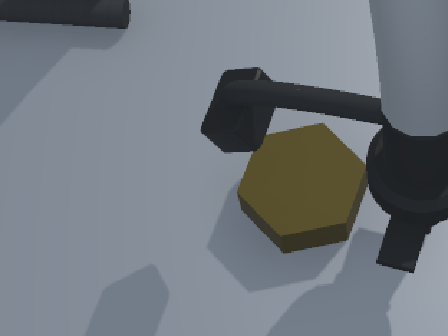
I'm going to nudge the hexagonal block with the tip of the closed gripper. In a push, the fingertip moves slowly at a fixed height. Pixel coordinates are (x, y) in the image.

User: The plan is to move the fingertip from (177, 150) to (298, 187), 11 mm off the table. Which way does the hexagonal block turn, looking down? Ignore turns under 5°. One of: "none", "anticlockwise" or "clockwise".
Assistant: none

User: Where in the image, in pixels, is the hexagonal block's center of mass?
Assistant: (303, 188)

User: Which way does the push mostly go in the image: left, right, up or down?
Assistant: right
